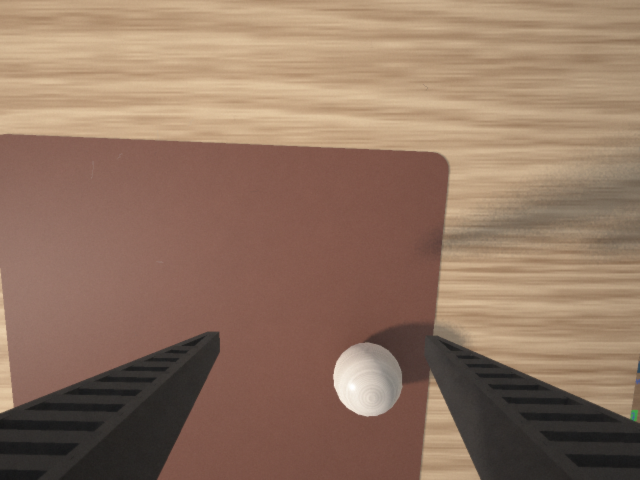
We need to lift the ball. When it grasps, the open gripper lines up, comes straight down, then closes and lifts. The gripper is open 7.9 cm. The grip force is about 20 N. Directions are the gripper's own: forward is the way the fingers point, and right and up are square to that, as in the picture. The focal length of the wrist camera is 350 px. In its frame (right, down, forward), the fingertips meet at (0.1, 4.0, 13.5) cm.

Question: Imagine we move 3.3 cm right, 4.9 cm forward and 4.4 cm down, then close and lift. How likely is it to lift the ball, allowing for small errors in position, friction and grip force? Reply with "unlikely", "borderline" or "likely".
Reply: likely

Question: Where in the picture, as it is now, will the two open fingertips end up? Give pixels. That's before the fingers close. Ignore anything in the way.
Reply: (309, 379) and (456, 382)

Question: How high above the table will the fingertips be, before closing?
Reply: 2.3 cm
